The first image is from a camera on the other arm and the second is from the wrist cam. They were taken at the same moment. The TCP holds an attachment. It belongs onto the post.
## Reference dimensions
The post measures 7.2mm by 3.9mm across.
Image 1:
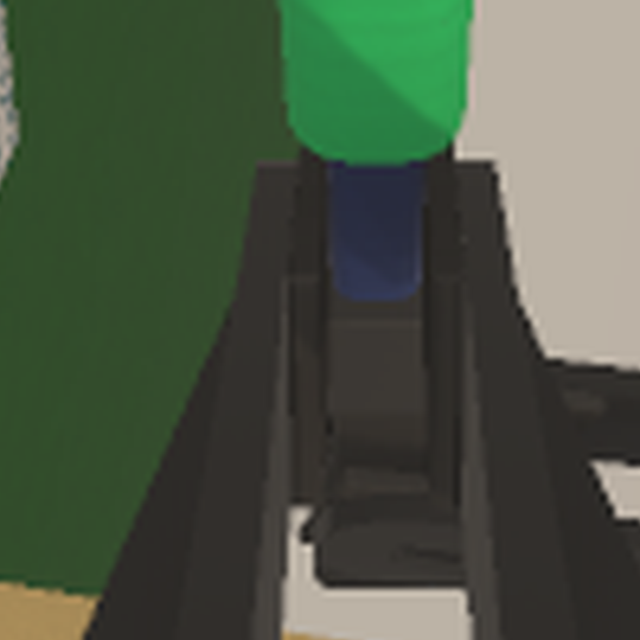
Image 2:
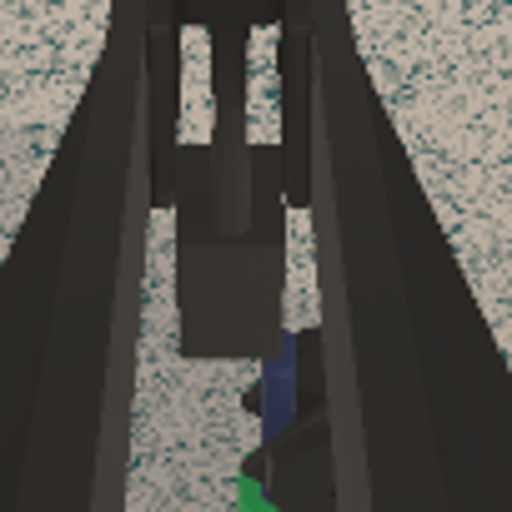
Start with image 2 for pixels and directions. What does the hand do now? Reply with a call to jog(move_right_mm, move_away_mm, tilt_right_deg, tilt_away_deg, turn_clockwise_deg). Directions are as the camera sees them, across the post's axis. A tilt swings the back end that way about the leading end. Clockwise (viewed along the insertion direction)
jog(5.5, 0.4, 0, 0, 0)
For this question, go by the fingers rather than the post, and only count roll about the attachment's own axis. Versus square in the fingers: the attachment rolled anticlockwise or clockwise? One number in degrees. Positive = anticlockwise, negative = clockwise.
0.0
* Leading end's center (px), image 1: (380, 264)
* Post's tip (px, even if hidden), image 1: (376, 281)
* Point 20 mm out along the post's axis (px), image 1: (376, 384)
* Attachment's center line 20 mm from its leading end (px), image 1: (380, 364)
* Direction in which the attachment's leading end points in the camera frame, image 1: [0.00, -0.46, -0.89]
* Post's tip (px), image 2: (279, 349)
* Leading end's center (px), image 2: (230, 309)
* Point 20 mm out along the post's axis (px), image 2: (282, 231)
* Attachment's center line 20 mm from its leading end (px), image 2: (230, 184)
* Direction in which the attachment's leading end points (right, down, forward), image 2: [0.02, 0.77, 0.64]
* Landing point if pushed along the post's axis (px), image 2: (230, 351)
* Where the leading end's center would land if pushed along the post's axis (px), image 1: (380, 221)
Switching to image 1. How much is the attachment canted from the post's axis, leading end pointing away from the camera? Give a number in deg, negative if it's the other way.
0.0
